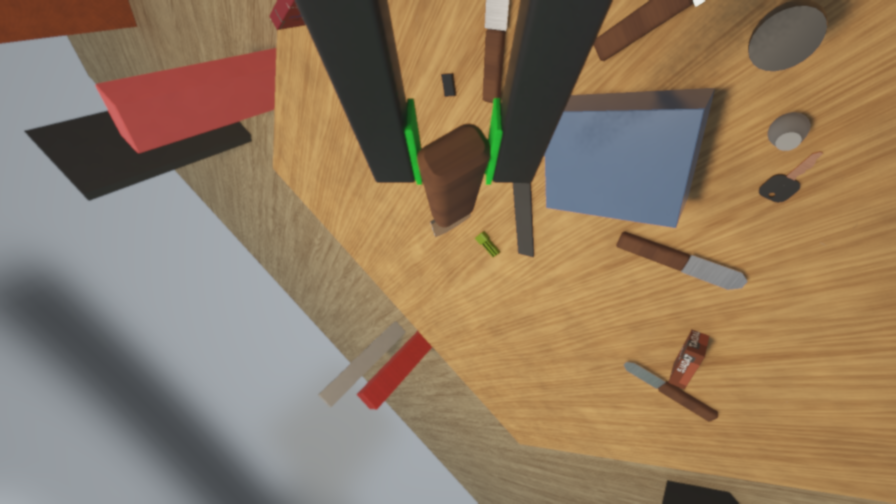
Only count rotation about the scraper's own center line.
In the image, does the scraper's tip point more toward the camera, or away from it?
away
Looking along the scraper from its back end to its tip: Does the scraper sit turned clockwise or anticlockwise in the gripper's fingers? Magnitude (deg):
anticlockwise, 31°
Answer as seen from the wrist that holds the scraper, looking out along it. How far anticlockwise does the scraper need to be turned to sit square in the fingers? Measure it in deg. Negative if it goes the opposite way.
-31
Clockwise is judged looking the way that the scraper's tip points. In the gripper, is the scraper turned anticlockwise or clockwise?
anticlockwise
